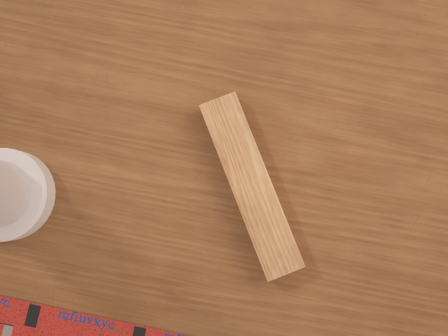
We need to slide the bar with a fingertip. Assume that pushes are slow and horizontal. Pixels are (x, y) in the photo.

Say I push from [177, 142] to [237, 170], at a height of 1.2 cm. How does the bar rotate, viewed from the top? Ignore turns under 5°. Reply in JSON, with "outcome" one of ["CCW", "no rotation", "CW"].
{"outcome": "CW"}
